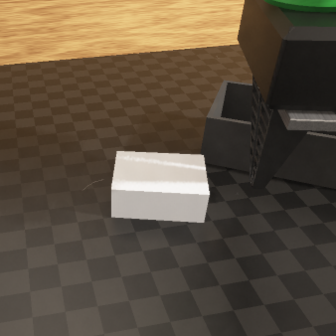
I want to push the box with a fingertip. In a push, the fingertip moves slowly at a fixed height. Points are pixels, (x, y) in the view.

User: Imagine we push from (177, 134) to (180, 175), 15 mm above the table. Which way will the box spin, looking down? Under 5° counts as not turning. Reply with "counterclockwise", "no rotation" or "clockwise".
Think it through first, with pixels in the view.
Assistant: In the view, it goes mostly down.
The center of mass is at (158, 185).
The push's line passes right of the center of mass.
Pushing down, right of the center of mass, turns it clockwise.
Answer: clockwise
